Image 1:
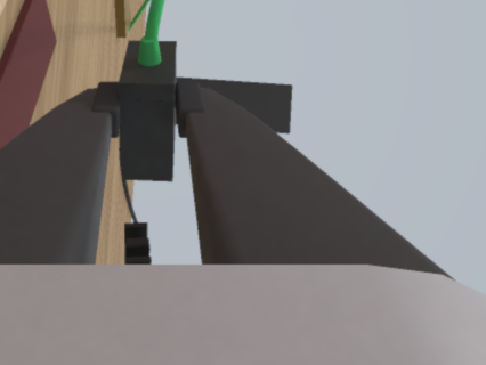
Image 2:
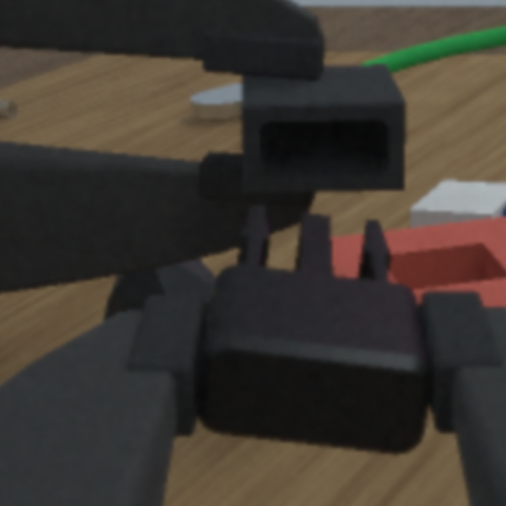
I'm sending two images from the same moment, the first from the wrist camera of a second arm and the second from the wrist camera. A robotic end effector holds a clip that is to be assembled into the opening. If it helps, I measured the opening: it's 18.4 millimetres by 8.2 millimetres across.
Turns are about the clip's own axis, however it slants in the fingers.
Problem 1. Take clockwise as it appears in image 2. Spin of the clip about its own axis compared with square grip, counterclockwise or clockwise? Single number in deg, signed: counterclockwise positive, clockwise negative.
-8
